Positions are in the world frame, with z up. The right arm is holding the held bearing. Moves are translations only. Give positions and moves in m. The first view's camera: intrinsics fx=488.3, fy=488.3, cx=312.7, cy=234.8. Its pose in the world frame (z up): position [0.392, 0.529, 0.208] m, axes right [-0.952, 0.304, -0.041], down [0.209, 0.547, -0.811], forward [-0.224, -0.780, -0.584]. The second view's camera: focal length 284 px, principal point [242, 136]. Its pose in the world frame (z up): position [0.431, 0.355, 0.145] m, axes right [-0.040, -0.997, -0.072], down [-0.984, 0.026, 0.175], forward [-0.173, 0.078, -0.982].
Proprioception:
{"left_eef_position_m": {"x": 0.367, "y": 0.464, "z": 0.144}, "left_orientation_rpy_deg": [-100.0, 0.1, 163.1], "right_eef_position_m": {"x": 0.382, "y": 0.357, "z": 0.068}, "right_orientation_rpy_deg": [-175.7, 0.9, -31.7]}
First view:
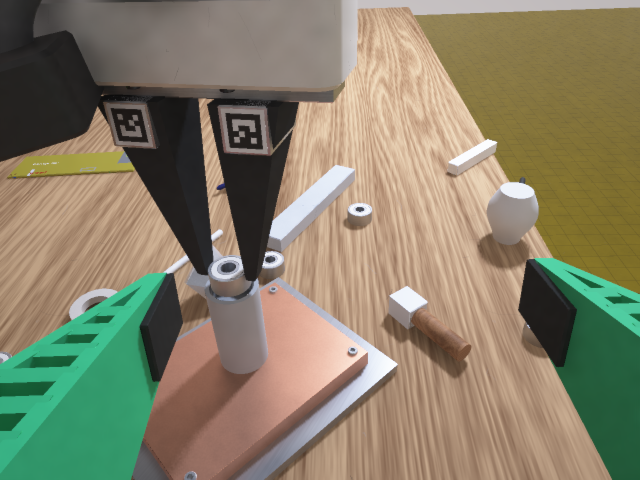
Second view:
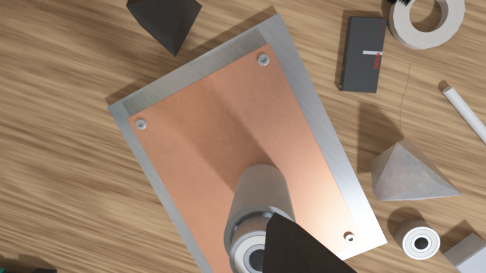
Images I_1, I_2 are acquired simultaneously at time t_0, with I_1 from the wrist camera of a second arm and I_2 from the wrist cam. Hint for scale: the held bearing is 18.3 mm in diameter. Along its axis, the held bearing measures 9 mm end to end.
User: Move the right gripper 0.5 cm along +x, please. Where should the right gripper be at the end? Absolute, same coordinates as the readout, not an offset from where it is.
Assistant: {"x": 0.387, "y": 0.357, "z": 0.068}

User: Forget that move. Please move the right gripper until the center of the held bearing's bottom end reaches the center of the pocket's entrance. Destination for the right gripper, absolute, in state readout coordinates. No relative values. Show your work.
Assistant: Now at {"x": 0.382, "y": 0.357, "z": 0.068}
Move by {"x": 0.000, "y": 0.000, "z": -0.002}
x: 0.382 + 0.000 = 0.382
y: 0.357 + 0.000 = 0.357
z: 0.068 - 0.002 = 0.066
Answer: {"x": 0.382, "y": 0.357, "z": 0.066}
